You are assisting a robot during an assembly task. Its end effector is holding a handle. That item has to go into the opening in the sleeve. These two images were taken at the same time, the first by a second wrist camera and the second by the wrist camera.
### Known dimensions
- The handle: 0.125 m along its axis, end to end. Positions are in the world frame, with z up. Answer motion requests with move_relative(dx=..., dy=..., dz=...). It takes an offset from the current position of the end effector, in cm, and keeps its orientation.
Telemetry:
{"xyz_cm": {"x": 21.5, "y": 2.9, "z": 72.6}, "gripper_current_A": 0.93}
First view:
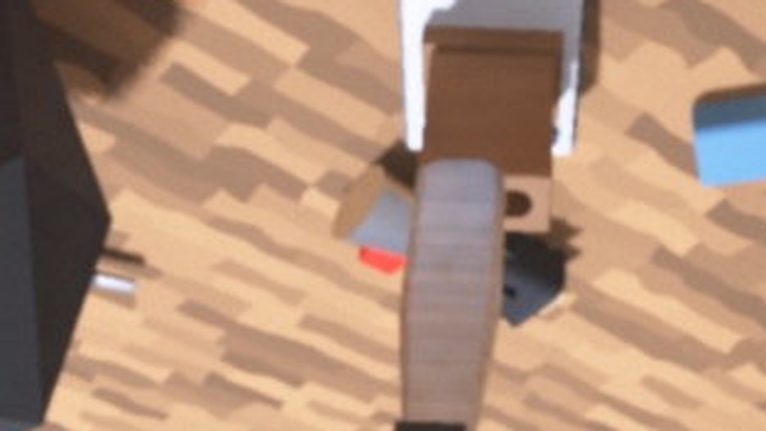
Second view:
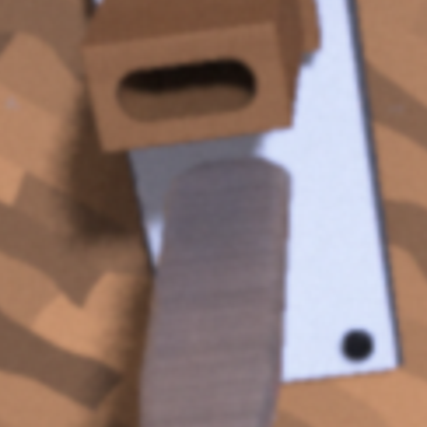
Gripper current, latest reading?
0.93 A
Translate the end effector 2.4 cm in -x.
move_relative(dx=-2.4, dy=0.0, dz=0.0)
